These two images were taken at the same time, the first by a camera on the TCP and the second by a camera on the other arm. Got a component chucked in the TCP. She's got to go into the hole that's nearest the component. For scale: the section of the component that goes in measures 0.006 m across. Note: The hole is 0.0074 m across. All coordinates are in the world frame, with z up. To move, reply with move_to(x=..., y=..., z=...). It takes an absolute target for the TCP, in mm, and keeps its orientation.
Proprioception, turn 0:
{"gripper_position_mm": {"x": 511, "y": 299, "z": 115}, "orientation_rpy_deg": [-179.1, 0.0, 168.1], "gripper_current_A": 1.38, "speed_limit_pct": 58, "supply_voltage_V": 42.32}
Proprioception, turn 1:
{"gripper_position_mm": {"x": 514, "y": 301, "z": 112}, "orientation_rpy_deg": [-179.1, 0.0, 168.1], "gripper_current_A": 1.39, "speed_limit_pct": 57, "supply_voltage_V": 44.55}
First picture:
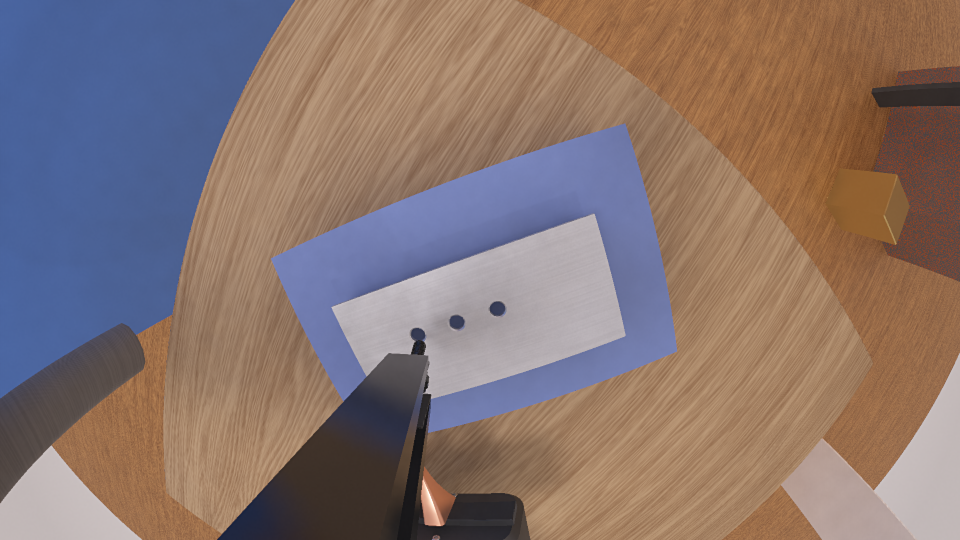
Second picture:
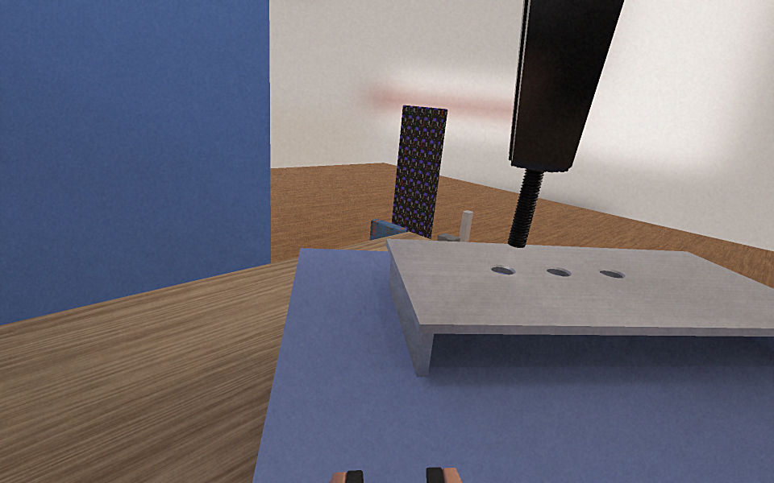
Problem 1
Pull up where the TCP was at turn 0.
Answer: {"x": 511, "y": 299, "z": 115}
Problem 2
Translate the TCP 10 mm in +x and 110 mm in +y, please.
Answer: move_to(x=524, y=411, z=112)
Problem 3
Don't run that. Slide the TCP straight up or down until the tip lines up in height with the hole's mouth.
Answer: move_to(x=514, y=301, z=102)
